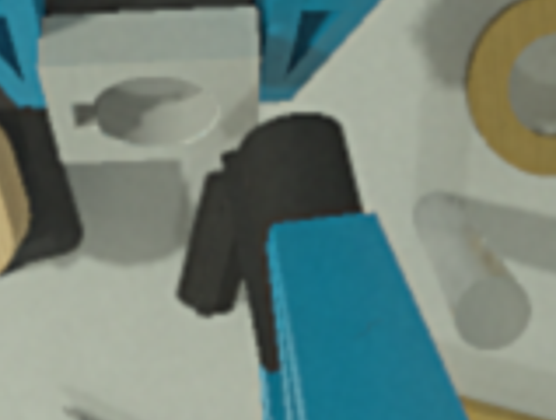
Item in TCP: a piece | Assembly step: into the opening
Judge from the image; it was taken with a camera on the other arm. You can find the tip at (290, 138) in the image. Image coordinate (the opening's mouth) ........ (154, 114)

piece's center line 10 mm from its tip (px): (306, 209)
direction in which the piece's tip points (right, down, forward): [-0.14, -0.86, 0.49]
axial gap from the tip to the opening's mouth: 2 mm
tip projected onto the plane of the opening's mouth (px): (289, 125)
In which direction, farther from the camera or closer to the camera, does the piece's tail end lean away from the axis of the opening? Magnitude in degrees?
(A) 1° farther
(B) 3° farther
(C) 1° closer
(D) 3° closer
B
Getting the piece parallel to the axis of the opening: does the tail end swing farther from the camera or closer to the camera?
closer
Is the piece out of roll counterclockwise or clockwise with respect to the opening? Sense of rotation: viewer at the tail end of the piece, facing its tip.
counterclockwise
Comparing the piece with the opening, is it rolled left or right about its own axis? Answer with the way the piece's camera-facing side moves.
left
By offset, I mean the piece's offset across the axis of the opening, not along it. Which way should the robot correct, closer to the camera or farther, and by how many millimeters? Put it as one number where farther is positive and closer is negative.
-4 mm
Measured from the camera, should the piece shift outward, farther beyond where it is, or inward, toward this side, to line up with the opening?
Inward
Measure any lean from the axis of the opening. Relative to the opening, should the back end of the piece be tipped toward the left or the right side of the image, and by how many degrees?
Toward the left side, 7 degrees
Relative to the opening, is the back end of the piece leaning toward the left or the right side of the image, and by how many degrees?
Toward the right side, 7 degrees
